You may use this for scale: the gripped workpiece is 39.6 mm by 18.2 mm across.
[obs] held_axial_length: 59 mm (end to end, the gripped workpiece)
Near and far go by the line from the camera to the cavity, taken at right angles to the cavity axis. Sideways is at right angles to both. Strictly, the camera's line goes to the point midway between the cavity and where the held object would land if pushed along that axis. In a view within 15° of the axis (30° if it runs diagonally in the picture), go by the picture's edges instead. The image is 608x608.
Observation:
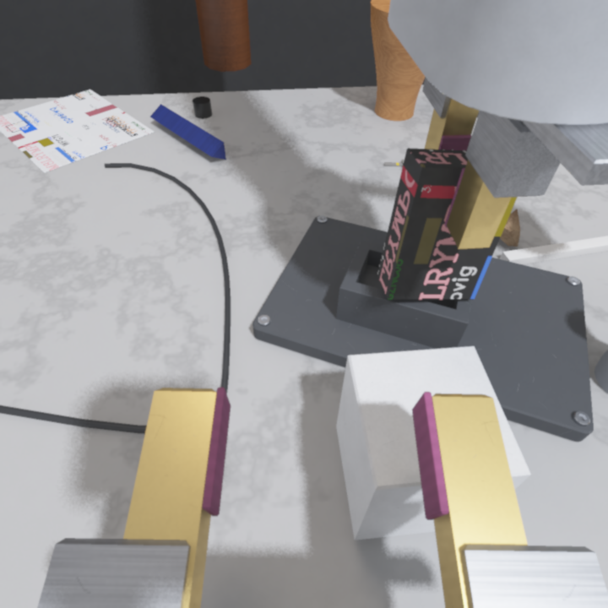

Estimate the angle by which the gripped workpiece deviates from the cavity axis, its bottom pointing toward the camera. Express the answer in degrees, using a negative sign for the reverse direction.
10
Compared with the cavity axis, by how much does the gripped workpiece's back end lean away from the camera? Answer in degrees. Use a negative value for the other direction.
10
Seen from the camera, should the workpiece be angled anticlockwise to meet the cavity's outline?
No
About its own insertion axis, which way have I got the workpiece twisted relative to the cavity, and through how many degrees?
Counterclockwise, through 26 degrees.
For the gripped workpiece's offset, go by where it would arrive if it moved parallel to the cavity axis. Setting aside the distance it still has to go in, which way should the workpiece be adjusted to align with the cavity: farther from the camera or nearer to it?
Farther
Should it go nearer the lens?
No
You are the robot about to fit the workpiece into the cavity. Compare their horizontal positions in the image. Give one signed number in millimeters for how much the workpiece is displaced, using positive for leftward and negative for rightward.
-7.4 mm
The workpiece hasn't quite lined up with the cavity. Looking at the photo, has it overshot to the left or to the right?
It has overshot to the right.
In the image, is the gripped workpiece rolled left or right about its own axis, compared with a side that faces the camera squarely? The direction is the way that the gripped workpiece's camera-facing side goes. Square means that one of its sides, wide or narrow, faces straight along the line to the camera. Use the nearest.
right
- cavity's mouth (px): (410, 277)
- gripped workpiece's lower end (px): (424, 287)
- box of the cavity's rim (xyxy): [355, 249, 463, 309]
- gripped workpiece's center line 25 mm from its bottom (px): (440, 239)
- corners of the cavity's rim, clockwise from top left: (369, 249), (463, 273), (456, 309), (355, 282)
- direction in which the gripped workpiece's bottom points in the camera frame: [-0.08, 0.77, 0.63]
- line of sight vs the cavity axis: 47 degrees
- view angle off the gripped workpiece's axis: 57 degrees
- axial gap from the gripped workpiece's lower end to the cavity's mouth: 3.1 mm
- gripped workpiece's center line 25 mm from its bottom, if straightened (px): (438, 244)
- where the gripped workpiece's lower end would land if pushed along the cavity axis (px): (422, 291)
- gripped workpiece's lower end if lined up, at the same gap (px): (411, 273)
